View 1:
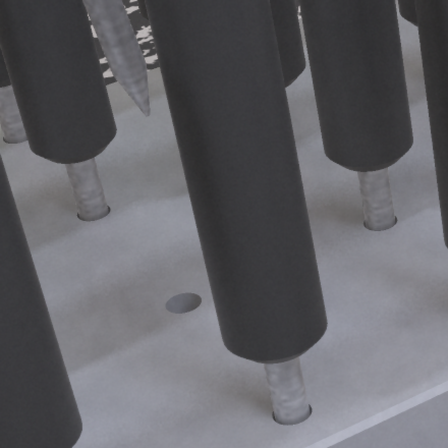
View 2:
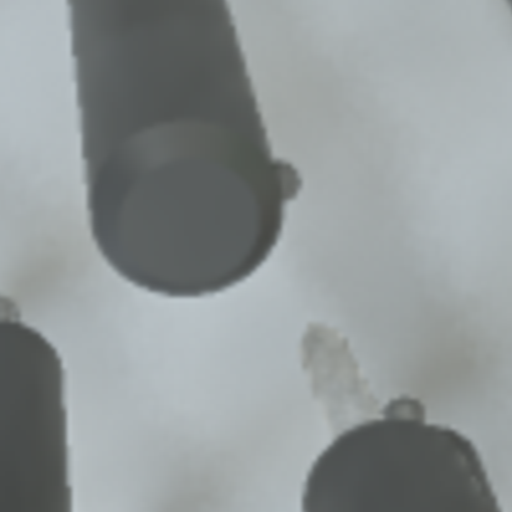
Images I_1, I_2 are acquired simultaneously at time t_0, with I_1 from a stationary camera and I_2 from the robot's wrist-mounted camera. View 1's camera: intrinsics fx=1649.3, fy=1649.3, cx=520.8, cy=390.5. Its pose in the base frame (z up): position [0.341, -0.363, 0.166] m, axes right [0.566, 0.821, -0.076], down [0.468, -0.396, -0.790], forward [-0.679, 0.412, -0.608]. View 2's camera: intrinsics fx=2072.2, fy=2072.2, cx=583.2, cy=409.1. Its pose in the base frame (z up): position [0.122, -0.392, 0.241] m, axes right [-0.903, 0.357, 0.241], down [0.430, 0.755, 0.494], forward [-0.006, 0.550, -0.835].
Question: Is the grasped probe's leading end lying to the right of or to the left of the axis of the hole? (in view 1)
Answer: Right

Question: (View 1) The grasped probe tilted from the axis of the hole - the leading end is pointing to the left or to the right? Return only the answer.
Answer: Right

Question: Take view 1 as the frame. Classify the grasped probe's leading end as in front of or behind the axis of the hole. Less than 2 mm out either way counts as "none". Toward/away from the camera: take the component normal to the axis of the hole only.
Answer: none

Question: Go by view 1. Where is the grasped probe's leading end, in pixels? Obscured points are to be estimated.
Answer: (147, 115)

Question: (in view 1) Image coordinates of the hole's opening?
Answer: (183, 303)

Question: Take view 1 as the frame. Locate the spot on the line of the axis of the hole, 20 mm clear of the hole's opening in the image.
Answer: (155, 186)

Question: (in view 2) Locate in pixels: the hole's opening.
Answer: (276, 182)

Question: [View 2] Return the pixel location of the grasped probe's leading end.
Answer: (311, 324)

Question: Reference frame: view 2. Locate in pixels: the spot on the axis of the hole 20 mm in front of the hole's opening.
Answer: (299, 262)

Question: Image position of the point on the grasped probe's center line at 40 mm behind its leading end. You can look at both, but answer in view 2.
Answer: (385, 491)

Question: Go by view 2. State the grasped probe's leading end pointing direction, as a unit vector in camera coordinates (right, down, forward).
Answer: [-0.26, -0.37, 0.89]

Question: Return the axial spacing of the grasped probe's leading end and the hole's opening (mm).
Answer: 31 mm

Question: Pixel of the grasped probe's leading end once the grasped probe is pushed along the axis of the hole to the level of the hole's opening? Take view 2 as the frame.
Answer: (274, 194)

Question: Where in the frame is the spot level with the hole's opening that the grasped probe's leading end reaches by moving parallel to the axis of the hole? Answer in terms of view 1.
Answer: (192, 302)
